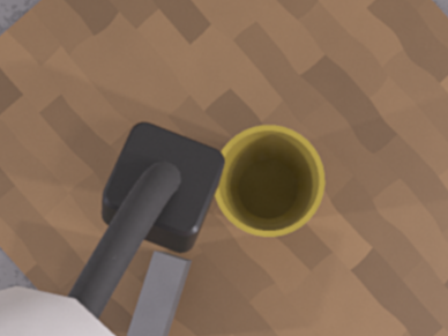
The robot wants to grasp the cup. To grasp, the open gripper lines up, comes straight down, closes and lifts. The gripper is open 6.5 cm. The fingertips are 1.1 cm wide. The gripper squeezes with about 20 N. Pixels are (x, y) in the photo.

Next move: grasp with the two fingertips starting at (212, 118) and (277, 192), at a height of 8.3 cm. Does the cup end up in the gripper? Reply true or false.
true
